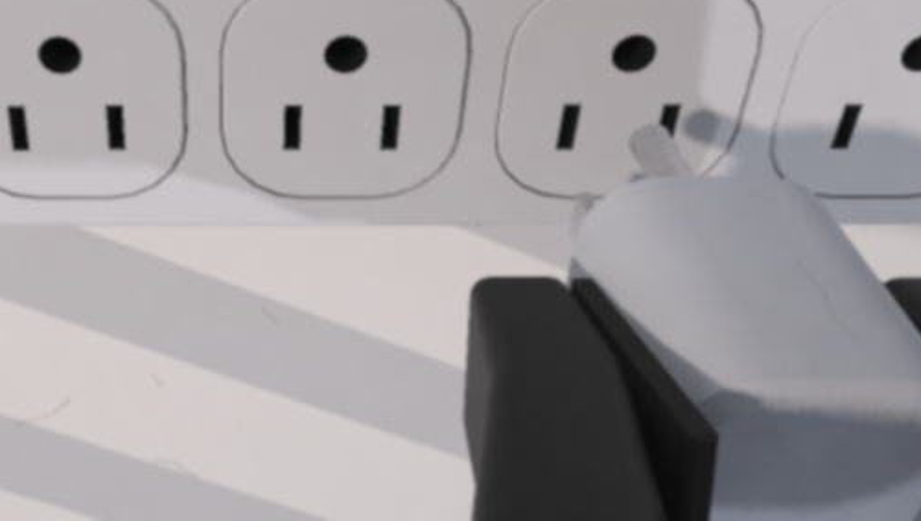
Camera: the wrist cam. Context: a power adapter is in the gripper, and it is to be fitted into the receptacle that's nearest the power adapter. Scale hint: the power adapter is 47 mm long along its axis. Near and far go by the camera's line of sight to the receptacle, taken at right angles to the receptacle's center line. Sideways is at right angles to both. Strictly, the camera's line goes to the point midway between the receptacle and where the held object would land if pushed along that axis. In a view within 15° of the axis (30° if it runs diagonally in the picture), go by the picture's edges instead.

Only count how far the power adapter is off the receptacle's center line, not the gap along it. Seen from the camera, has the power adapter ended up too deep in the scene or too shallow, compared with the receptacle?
Too deep
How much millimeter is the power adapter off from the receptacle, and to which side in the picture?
3.5 mm to the left
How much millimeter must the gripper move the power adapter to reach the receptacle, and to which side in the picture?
3.5 mm to the right
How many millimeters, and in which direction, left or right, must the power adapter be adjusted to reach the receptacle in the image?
3.5 mm, right
